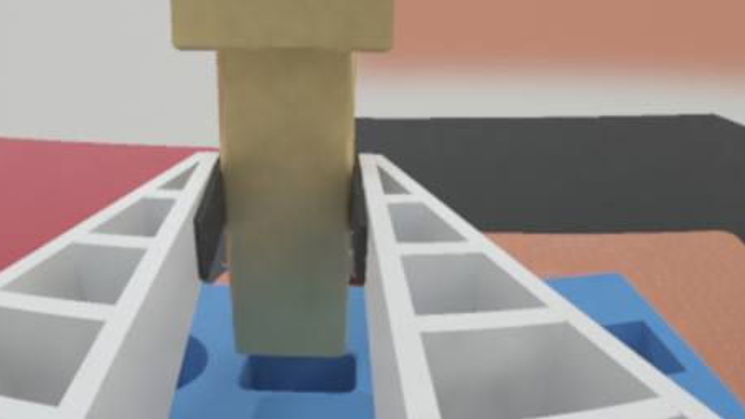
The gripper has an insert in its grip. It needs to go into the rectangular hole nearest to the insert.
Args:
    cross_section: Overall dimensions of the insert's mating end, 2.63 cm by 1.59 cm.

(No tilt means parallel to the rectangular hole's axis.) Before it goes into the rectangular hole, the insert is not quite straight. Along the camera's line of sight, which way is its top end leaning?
Toward the camera
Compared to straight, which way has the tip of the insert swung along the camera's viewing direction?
Away from the camera
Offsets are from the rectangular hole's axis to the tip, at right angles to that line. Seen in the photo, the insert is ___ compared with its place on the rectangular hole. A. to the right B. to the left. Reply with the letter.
B
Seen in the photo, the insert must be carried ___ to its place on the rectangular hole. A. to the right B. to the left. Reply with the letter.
A
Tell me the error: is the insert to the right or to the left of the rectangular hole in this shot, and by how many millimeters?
To the left, 1.6 millimeters
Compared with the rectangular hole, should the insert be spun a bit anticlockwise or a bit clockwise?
clockwise
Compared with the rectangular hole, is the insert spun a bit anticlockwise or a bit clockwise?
anticlockwise
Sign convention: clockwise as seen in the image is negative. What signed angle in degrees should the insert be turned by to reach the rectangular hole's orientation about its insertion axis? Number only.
-3
